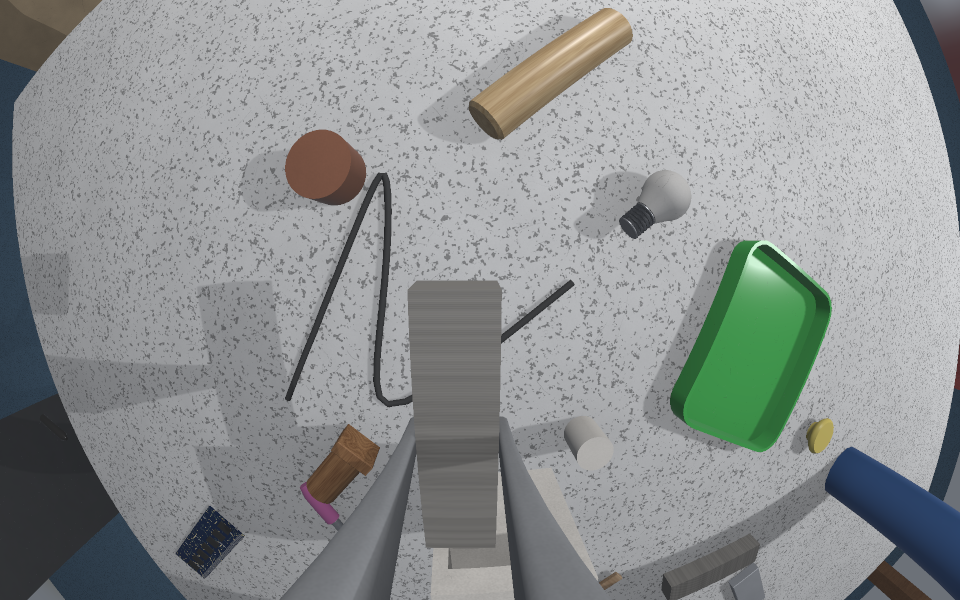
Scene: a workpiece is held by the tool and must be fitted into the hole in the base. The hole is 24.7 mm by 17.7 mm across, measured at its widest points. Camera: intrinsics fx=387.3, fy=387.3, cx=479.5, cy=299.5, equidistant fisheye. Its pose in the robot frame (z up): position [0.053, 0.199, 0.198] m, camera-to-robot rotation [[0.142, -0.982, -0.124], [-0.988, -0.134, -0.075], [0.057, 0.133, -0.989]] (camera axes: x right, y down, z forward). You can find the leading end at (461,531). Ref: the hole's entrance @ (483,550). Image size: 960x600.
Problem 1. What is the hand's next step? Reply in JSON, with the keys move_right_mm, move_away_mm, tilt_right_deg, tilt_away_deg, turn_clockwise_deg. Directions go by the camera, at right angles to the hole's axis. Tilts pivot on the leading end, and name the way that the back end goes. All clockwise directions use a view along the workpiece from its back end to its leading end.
{"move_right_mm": 7.6, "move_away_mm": -9.7, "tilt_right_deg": -2, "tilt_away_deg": 3, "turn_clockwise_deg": -2}
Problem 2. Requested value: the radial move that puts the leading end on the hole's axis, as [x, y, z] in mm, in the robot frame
[1.4, -7.5, 9.7]
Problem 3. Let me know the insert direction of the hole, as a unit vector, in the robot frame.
[-0.98, -0.18, 0.00]
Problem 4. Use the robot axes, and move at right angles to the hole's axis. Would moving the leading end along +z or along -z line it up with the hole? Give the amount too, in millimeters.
9.7 mm +z
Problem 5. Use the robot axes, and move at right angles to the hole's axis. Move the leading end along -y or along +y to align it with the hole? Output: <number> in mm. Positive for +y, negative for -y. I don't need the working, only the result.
-7.5
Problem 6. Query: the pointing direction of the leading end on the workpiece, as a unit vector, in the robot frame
[-0.99, -0.14, -0.05]
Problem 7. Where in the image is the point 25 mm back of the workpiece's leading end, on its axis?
(459,480)
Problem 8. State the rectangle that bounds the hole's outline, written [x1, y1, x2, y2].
[448, 531, 522, 569]
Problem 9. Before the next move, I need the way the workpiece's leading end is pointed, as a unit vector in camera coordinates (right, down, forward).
[0.00, 0.98, 0.19]
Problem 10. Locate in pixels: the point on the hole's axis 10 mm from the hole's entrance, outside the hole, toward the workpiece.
(482,530)
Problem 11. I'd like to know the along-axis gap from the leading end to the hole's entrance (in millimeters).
1.1
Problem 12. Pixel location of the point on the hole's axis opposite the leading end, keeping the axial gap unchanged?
(483,548)
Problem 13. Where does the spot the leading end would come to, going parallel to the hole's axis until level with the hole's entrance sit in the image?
(461,533)
